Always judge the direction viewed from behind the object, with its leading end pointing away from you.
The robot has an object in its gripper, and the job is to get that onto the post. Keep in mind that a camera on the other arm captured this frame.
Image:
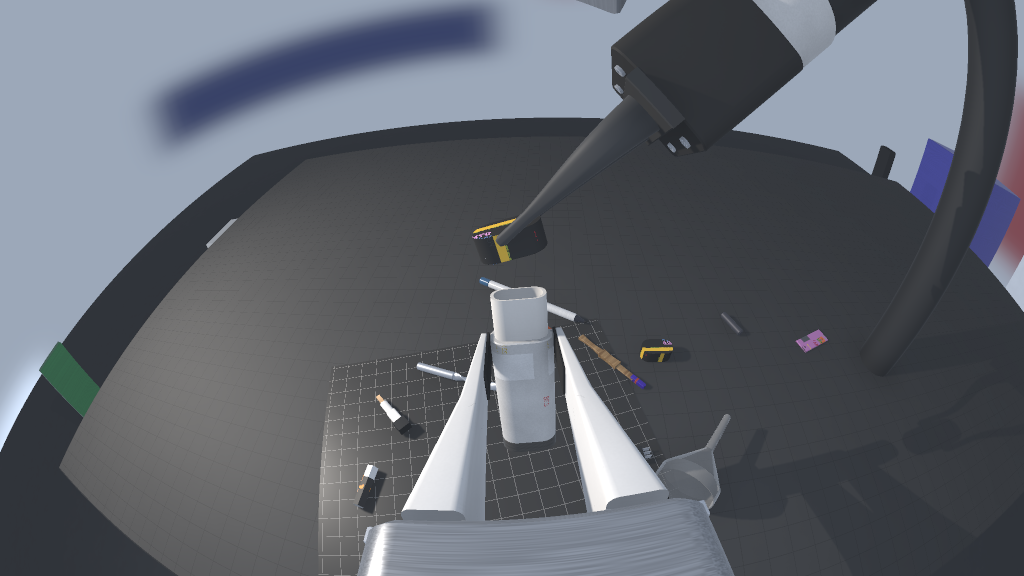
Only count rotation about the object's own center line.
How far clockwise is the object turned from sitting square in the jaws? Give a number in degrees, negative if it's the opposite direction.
-11

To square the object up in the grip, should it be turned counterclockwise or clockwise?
clockwise
